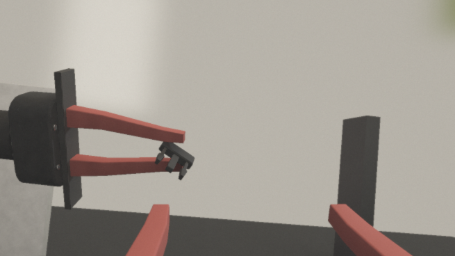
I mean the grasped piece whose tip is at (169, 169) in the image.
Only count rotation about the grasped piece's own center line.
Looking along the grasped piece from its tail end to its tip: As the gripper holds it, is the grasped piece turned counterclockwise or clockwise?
counterclockwise
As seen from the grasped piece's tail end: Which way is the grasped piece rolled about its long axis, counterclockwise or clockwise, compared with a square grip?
counterclockwise
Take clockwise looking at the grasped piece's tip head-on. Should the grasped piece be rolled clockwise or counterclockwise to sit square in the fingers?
counterclockwise
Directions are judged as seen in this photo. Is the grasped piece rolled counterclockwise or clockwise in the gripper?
clockwise
